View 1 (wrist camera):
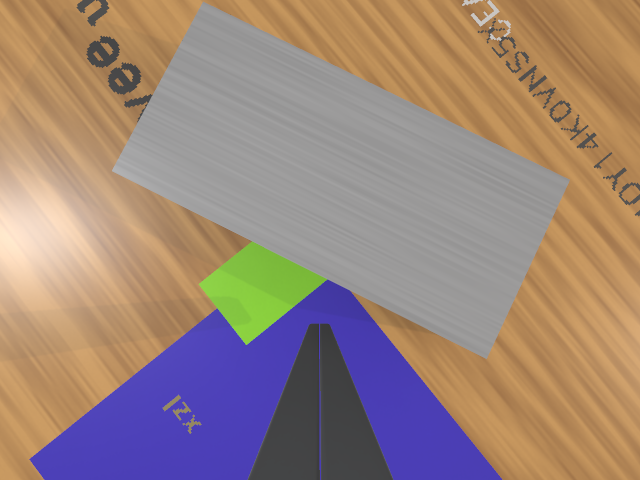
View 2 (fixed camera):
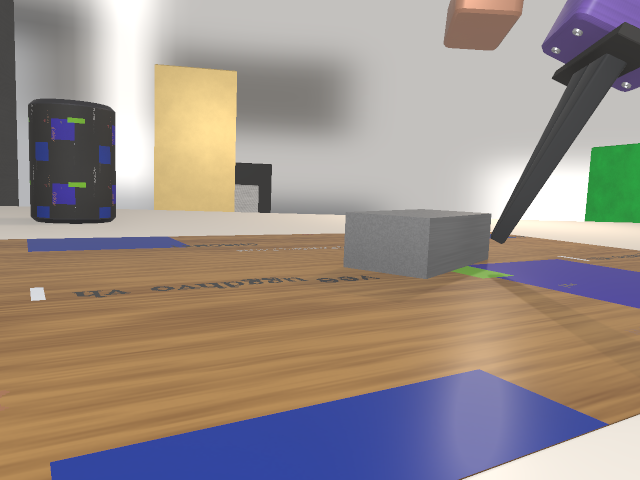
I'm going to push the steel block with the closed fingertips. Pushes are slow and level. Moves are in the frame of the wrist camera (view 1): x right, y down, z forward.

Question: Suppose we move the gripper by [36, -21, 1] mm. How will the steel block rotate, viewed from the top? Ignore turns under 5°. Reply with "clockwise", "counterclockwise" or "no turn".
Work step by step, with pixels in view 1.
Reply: The push goes from [319, 333] to [448, 255].
In view 1, it goes mostly right.
The center of mass is at [338, 187].
The push's line passes below the center of mass.
Pushing right, below the center of mass, turns it counterclockwise.
Answer: counterclockwise
